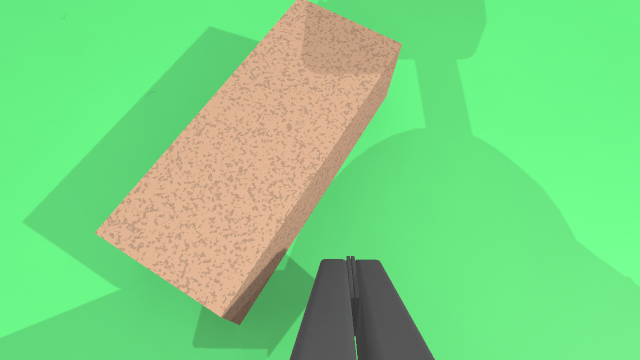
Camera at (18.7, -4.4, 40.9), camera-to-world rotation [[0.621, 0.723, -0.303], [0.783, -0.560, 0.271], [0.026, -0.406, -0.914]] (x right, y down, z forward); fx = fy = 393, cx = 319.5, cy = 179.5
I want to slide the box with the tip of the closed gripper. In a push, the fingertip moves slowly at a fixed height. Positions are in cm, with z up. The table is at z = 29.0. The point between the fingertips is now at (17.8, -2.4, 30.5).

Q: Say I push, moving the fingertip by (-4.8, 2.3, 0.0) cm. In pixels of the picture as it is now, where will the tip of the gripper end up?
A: (308, 107)

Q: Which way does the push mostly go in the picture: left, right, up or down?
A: up

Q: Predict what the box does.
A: It slides, and turns counterclockwise by about 15° (seen from above).
